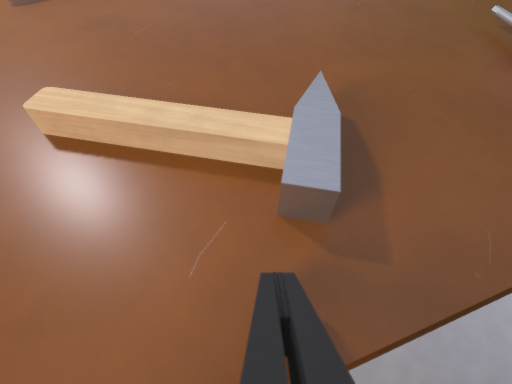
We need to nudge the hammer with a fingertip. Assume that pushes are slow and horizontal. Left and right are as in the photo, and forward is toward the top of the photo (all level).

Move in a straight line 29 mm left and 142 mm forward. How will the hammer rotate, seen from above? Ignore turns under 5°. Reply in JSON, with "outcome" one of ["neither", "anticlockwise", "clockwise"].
{"outcome": "clockwise"}

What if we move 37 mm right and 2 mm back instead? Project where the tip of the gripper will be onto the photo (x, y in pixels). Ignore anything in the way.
(369, 295)

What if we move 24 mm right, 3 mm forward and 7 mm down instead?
(331, 287)
